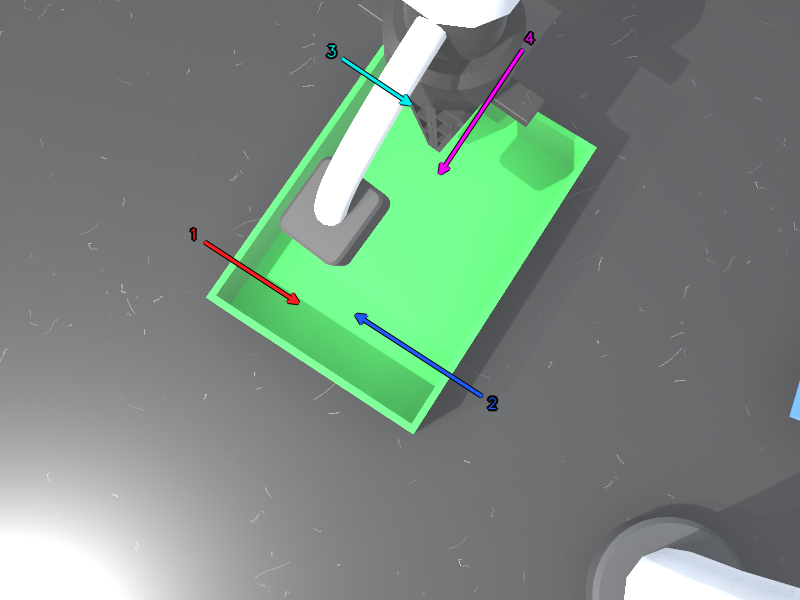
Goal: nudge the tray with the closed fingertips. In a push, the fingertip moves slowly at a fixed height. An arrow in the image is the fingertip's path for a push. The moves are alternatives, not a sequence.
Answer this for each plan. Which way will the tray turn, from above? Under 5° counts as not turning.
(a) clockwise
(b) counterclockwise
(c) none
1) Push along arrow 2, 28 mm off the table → a
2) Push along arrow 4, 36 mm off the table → c
